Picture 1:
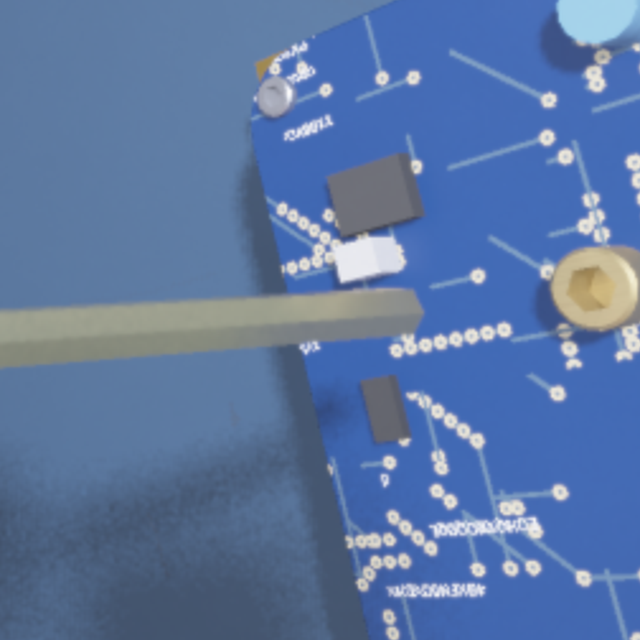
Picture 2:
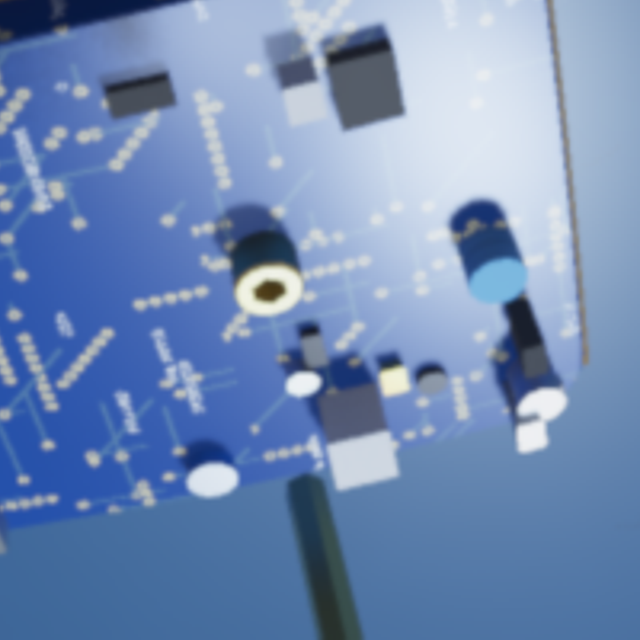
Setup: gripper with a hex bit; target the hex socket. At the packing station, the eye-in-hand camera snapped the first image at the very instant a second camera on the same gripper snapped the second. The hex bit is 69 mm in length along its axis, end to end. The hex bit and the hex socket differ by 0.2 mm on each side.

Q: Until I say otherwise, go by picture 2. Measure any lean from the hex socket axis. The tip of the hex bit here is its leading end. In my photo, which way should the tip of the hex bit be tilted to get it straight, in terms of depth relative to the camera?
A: Toward the camera
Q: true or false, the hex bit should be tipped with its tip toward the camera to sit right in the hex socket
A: true
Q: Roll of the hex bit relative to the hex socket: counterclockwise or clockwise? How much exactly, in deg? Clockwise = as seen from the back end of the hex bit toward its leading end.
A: 16° clockwise
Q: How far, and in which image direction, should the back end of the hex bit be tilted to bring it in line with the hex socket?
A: 2° to the left
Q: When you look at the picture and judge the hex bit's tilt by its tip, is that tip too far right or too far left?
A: The tip is too far left.
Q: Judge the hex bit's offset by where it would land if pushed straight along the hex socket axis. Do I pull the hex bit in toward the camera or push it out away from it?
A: Push it out away from the camera, 1.5 mm.
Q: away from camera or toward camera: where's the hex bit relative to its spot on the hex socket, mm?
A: toward camera, 1.5 mm
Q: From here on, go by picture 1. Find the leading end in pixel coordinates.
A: [404, 310]
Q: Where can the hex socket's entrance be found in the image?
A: [591, 289]
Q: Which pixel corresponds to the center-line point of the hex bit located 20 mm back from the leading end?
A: [212, 323]
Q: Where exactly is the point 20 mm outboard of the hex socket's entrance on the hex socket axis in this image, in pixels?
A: [482, 300]
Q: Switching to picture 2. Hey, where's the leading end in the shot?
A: [304, 486]
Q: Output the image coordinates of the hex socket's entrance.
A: [269, 291]
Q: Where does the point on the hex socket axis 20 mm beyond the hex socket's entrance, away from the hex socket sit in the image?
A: [294, 424]
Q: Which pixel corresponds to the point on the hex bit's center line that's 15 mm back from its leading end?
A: [329, 592]
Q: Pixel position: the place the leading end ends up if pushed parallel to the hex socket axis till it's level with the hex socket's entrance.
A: [267, 281]
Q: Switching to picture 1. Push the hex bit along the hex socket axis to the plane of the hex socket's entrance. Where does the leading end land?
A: [574, 292]
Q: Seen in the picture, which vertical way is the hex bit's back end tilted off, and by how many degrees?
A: Up, 2°
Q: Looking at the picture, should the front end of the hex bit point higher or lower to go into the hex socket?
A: higher
